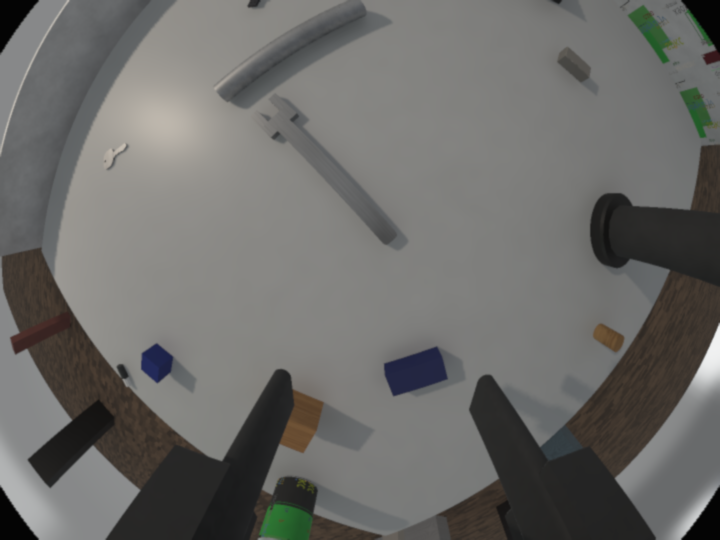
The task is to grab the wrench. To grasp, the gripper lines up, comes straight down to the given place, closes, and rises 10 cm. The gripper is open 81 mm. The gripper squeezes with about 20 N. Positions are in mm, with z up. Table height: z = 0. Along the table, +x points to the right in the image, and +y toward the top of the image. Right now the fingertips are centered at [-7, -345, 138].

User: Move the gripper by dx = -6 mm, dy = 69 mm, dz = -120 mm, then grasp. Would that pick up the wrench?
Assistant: No
